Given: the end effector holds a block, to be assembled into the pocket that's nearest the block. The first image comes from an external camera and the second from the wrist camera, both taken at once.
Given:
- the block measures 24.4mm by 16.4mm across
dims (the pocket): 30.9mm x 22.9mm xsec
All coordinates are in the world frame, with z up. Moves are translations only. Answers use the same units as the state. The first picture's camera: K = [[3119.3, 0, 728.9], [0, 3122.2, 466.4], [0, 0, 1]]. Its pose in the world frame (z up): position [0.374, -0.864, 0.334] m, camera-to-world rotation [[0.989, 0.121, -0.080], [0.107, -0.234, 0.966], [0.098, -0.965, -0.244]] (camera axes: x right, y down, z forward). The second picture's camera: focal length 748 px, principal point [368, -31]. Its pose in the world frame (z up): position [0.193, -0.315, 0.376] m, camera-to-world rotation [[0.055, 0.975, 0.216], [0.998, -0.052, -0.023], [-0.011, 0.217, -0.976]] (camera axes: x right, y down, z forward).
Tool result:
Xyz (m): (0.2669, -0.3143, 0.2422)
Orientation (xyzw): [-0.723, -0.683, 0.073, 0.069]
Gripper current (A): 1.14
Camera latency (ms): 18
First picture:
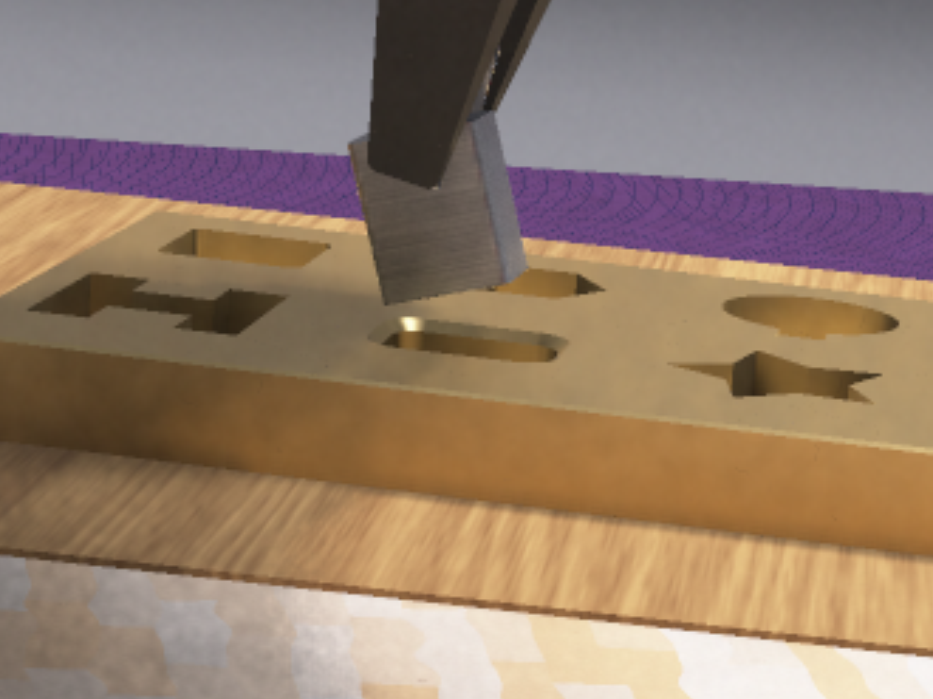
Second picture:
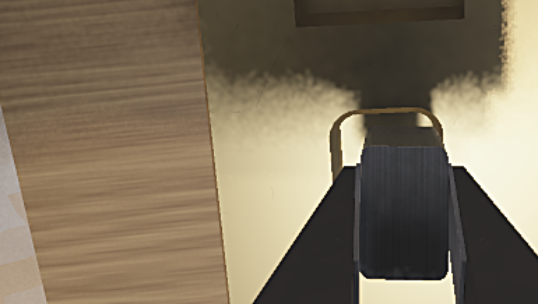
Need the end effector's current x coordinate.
0.2669 m
